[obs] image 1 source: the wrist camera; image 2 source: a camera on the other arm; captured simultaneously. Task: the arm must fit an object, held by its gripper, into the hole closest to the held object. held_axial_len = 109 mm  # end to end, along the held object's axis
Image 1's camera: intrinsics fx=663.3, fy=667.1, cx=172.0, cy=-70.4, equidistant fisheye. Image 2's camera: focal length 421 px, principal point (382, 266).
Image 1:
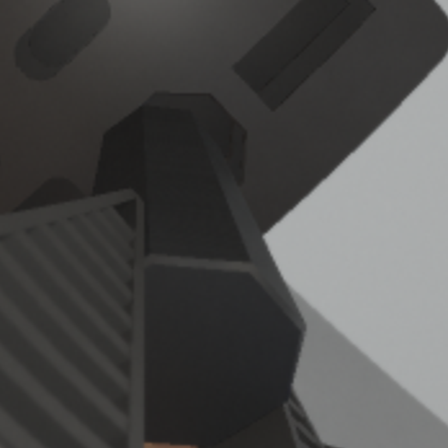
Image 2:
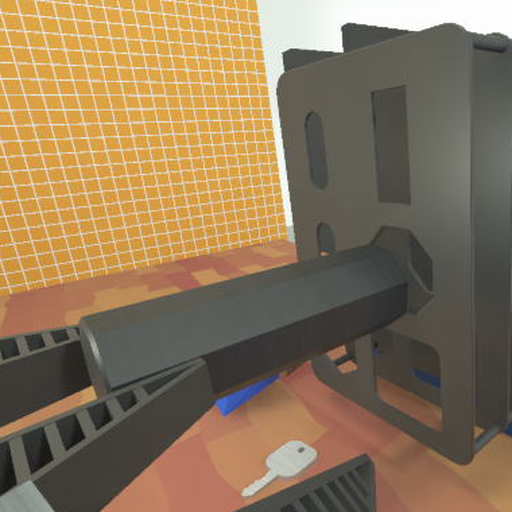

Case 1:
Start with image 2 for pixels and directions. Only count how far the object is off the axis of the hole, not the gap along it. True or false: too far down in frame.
True

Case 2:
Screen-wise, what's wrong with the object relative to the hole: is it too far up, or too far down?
It's too far down on the screen.
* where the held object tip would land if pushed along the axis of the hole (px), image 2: (390, 280)
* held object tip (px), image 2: (380, 284)

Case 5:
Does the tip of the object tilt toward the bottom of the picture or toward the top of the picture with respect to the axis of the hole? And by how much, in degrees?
1° down

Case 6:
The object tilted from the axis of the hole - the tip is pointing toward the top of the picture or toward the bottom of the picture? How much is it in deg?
1° down
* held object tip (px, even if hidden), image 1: (158, 162)
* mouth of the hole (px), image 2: (398, 272)
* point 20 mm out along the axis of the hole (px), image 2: (364, 284)
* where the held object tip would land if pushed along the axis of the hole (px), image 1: (158, 156)

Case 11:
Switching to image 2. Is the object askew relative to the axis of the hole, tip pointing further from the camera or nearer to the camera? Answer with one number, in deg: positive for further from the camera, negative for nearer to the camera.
0
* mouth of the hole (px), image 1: (180, 156)
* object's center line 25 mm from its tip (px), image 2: (336, 299)

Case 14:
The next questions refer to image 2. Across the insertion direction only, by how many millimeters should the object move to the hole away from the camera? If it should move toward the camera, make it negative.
-6.5 mm

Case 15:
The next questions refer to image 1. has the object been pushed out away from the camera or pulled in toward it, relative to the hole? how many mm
pulled in toward the camera, 1.1 mm

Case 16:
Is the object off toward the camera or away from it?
toward
